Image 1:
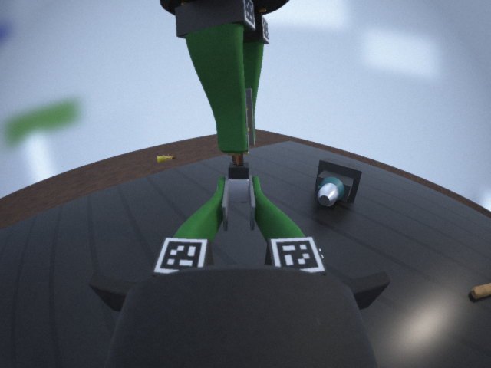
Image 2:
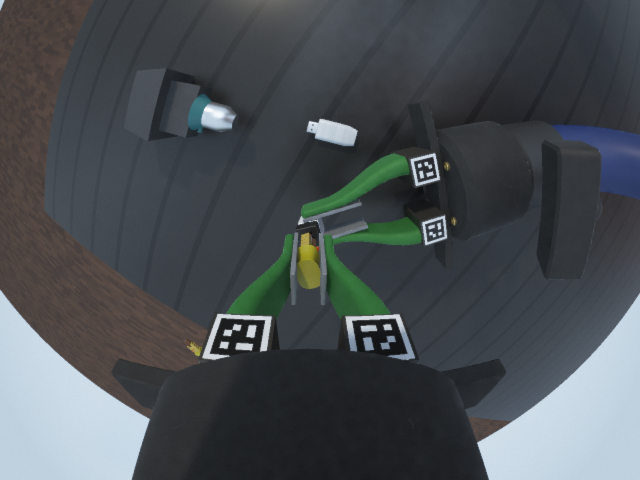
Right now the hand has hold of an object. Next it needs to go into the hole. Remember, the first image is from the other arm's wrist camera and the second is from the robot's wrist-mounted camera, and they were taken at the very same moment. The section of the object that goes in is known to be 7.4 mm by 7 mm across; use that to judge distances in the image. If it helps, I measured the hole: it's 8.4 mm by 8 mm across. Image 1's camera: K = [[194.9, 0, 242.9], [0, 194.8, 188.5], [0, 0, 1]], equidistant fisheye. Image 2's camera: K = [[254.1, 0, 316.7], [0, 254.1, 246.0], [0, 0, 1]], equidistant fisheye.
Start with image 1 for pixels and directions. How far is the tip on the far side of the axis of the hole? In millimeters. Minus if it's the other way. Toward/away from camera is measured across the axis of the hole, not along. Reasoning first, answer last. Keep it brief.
Image 1: tip at (238, 163), hole at (238, 164)
Image 2: tip at (308, 238), hole at (308, 237)
Let g be the gap along the axis, d the offset away from image 1's camera, and s the offset to the right in image 1
s ≈ -0.1 mm
In image 1 it looks 0.4 mm out along the axis: 0.96 g + 0.29 d = 0.4
In image 2 it looks 0.2 mm across the axis (right is positive): -0.83 d - 0.55 s = 0.2
Solving: g = 0.5 mm, d = -0.2 mm
So: -0.2
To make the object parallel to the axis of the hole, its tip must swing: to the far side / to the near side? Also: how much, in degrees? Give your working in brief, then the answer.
If it were straight, the object would be seen about 73° from end-on
It's seen about 68° from end-on
Its tail end leans 73 - 68 = 5° to the near side, so its tip points to the far side
So: 5 degrees to the near side
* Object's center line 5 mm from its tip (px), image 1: (238, 156)
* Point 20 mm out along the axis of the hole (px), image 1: (239, 132)
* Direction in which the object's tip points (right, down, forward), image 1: [0.07, 0.87, 0.50]
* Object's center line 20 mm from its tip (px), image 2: (308, 257)
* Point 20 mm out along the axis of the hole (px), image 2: (303, 255)
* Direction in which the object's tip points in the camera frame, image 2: [-0.03, -0.50, 0.87]
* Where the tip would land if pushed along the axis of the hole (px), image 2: (308, 237)
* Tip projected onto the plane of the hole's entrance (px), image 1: (238, 164)
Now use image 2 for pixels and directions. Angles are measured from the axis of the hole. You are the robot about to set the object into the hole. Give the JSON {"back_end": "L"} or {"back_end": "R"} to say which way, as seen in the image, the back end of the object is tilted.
{"back_end": "R"}
